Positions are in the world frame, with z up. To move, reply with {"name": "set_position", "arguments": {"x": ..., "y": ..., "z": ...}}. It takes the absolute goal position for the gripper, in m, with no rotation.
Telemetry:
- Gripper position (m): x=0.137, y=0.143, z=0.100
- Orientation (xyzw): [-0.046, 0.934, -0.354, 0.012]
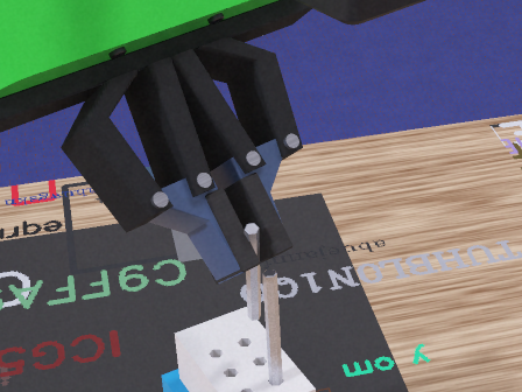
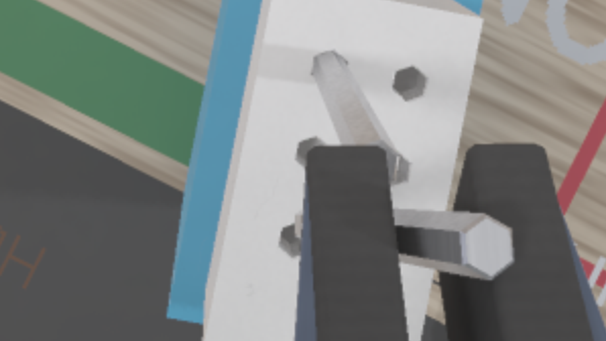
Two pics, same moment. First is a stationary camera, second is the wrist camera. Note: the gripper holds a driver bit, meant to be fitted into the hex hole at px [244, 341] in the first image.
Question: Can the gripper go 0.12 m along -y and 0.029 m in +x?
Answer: {"name": "set_position", "arguments": {"x": 0.166, "y": 0.023, "z": 0.100}}
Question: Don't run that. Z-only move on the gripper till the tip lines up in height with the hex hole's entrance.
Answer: {"name": "set_position", "arguments": {"x": 0.137, "y": 0.143, "z": 0.084}}
